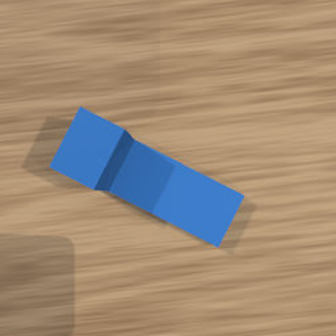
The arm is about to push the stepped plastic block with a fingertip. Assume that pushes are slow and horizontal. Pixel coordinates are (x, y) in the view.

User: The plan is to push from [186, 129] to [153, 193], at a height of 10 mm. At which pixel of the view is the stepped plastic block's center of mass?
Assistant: [134, 171]

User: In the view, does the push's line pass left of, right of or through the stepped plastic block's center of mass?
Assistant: Right of it

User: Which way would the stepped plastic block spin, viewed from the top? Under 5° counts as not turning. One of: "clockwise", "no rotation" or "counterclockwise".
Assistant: clockwise
